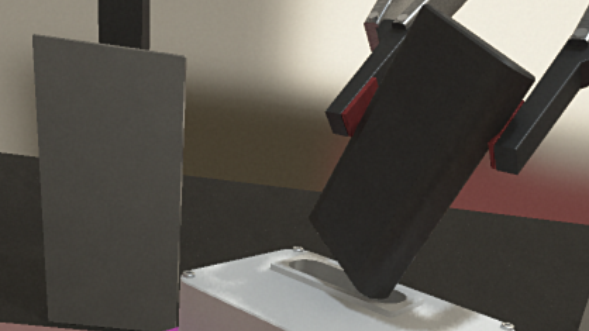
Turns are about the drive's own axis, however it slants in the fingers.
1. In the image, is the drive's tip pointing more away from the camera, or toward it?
Away
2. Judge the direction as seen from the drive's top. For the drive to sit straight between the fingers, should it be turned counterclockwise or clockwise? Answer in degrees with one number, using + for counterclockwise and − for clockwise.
18.4
